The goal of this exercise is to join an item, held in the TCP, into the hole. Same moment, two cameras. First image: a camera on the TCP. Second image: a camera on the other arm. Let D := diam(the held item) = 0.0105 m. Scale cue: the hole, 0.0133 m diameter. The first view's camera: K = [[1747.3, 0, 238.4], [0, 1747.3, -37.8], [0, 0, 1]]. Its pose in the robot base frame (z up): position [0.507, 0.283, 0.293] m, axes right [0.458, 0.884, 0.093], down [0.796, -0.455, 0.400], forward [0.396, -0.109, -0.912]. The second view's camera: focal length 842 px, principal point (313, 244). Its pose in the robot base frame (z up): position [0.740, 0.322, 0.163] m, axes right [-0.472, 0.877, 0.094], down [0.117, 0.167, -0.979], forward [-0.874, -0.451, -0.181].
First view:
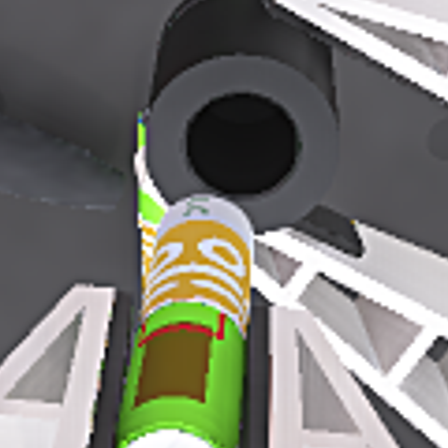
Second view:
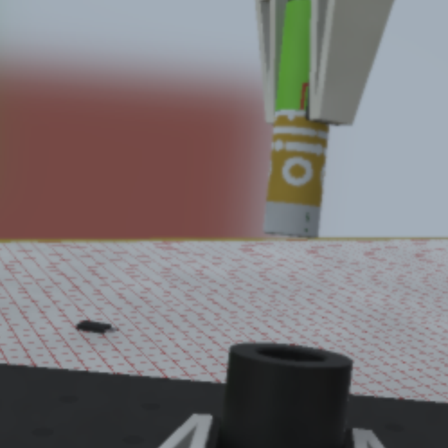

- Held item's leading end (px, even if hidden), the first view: (205, 239)
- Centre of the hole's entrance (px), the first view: (241, 147)
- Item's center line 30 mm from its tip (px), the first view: (184, 390)
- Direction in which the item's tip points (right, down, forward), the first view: [0.05, -0.30, 0.95]
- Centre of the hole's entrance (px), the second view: (291, 354)
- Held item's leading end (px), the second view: (290, 236)
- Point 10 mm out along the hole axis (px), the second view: (297, 301)
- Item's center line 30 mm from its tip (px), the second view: (306, 79)
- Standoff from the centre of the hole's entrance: 22.0 mm
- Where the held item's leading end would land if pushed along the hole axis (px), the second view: (277, 350)
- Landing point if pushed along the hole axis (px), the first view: (211, 154)

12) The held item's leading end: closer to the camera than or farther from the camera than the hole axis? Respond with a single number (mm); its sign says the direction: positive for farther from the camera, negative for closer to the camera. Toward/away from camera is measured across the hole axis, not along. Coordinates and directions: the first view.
1.1

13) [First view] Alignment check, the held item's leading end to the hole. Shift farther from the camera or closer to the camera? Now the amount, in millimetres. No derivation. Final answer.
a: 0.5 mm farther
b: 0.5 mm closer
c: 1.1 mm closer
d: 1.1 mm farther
c

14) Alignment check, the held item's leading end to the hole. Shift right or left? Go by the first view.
Right

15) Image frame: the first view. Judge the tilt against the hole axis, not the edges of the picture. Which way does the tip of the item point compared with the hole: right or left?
Right

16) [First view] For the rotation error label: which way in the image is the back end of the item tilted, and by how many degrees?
Left, 2°

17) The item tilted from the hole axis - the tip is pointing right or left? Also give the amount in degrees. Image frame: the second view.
Right, 1 degree

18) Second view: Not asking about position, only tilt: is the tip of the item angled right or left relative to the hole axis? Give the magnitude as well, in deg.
Right, 1 degree
